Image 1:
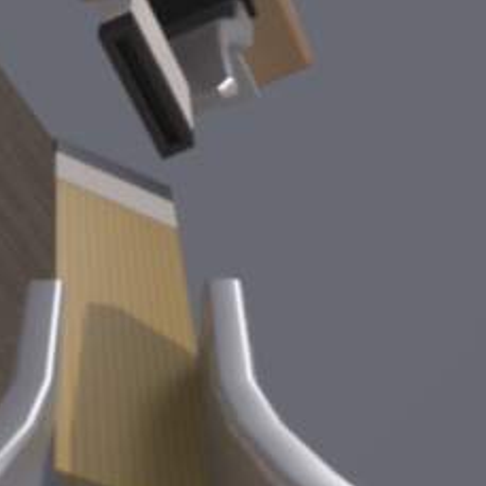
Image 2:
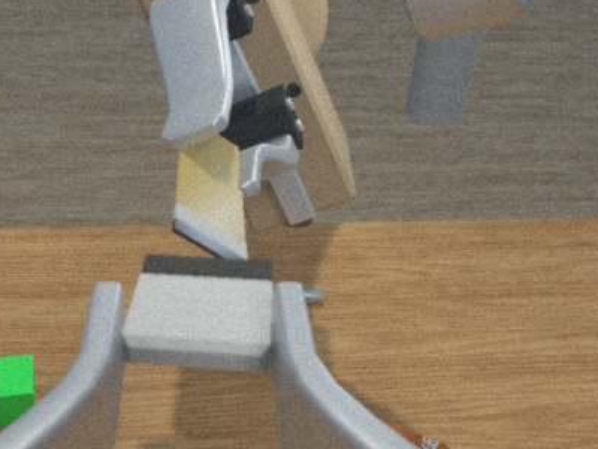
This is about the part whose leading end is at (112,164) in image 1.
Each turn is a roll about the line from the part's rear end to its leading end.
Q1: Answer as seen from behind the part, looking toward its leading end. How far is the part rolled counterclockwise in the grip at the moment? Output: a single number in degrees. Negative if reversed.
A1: -30
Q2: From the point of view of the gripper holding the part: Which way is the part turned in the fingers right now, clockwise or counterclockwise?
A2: clockwise
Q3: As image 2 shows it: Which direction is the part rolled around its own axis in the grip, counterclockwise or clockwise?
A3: counterclockwise
